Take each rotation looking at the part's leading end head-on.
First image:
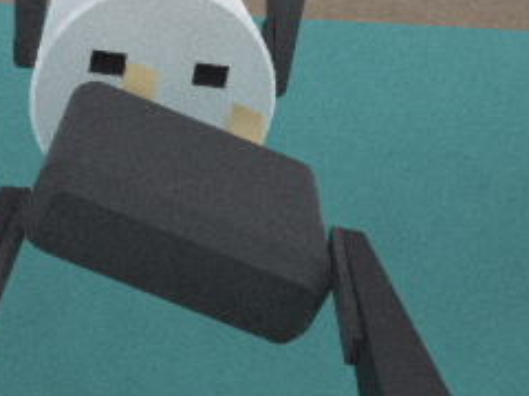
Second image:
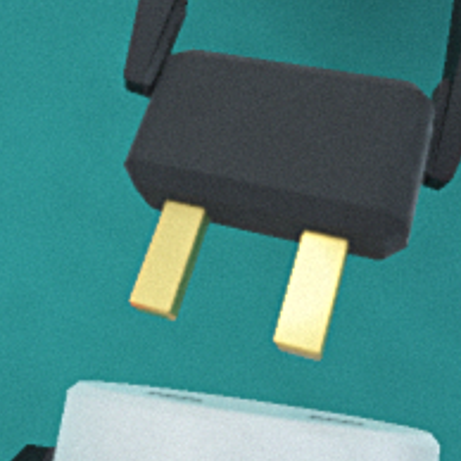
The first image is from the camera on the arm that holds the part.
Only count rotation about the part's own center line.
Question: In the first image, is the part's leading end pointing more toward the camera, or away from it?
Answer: away
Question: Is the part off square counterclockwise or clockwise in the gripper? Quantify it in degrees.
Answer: 17° counterclockwise
